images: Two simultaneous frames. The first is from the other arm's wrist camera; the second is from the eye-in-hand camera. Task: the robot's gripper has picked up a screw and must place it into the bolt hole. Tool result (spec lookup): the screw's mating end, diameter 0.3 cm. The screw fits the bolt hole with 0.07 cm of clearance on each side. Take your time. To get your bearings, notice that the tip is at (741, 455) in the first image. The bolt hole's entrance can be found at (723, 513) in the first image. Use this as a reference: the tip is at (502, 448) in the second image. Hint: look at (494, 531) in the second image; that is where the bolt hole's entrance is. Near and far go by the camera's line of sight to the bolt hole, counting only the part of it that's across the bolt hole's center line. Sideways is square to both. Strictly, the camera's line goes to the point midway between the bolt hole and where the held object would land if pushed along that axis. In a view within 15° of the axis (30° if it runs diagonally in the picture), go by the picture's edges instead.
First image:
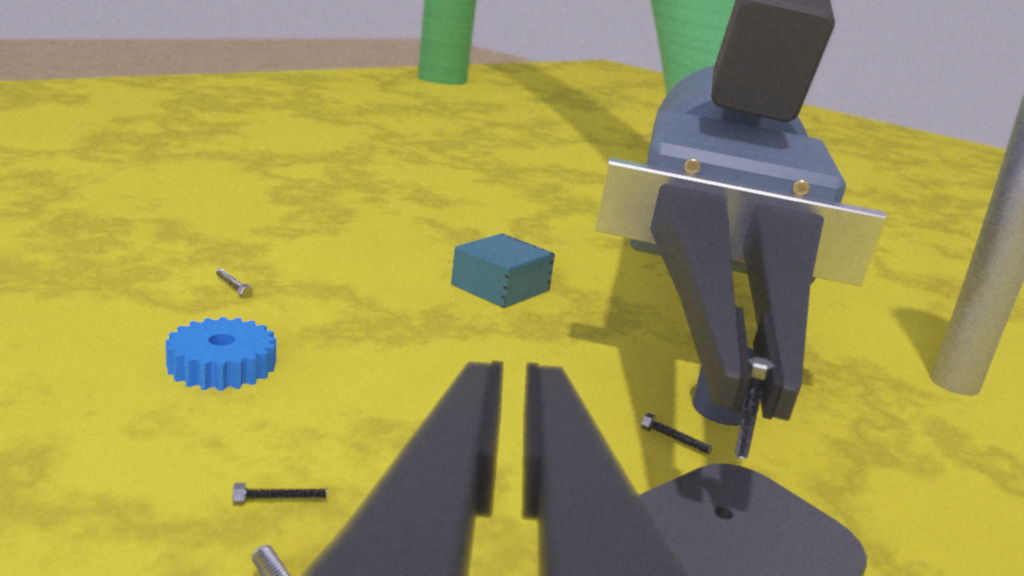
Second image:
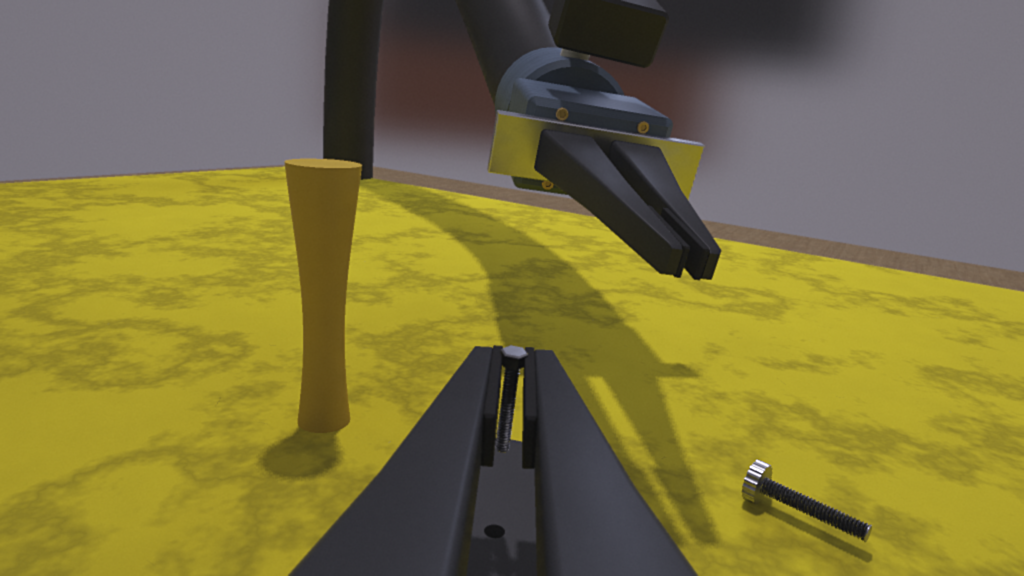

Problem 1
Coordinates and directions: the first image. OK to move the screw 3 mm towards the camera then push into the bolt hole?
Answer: No. That move goes the wrong way. Swing the screw's back end 2.6 degrees right and 2.8 degrees towards the camera, pivoting on its tip. Shift the screw 3 mm away from the camera. Then push it straight in.
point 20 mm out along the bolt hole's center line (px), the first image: (743, 438)
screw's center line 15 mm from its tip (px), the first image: (754, 392)
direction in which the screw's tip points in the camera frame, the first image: [-0.10, 0.94, 0.32]
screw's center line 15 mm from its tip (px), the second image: (510, 383)
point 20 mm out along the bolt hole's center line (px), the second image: (501, 445)
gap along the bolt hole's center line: 17 mm
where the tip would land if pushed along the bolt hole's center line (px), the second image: (495, 521)
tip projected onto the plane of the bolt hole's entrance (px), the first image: (723, 521)
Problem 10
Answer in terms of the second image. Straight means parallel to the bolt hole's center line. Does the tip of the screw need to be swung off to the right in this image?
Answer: Yes.
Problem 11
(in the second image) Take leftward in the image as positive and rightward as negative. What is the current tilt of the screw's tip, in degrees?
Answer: 2.1°
